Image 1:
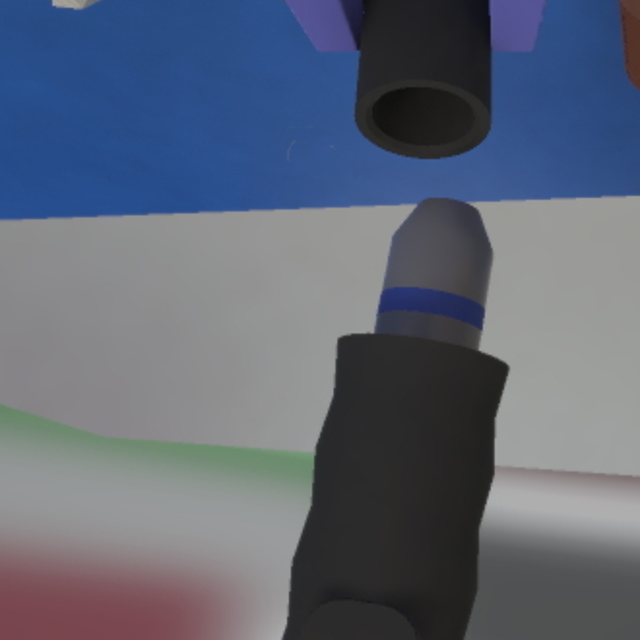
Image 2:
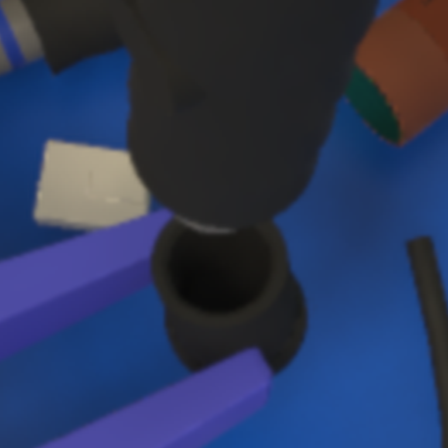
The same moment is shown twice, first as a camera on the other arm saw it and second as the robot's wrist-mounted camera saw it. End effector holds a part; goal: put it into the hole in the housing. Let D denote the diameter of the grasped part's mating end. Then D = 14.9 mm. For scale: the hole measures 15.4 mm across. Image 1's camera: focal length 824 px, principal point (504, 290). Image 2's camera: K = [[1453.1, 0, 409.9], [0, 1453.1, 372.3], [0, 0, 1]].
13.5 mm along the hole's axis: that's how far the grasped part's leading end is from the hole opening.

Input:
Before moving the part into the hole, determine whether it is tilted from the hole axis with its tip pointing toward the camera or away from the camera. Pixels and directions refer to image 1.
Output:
toward
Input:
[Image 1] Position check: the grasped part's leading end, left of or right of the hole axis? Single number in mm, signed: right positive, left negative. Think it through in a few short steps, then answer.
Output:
Tip at (449, 210), hole at (423, 122)
Gap along the axis ≈ 13.5 mm
Pushed straight in, it lands at (451, 132)
Its miss has a component of 29.0 px right
Scale that way ≈ 6.62 px/mm
Offset = 29.0 / 6.62 = 4.4 mm
=> 4.4
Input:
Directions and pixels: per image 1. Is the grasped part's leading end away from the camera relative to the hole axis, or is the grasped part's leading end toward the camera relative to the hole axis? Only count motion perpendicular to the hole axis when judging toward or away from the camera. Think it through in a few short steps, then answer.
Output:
Image 1: tip at (449, 210), hole at (423, 122)
Image 2: tip at (212, 194), hole at (219, 261)
Let g be the gap along the axis, d the offset away from image 1's camera, and s the offset to the right in image 1
s ≈ 4.4 mm
In image 1 it looks 12.4 mm out along the axis: 0.82 g + 0.57 d - 0.01 s = 12.4
In image 2 it looks 1.8 mm across the axis (right is positive): 0.99 d - 0.12 s = 1.8
Solving: g = 13.5 mm, d = 2.4 mm
=> away
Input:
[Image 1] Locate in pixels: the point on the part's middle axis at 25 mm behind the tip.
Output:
(420, 376)
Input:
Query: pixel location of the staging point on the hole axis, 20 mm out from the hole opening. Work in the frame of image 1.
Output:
(417, 241)
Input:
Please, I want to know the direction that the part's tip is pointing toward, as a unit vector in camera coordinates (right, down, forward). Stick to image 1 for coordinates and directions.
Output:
[0.14, -0.95, 0.27]
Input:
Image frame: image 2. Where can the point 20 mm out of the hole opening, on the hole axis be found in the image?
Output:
(203, 209)
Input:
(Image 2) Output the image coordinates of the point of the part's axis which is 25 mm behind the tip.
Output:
(226, 128)
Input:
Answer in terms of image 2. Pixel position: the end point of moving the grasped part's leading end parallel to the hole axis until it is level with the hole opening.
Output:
(222, 230)
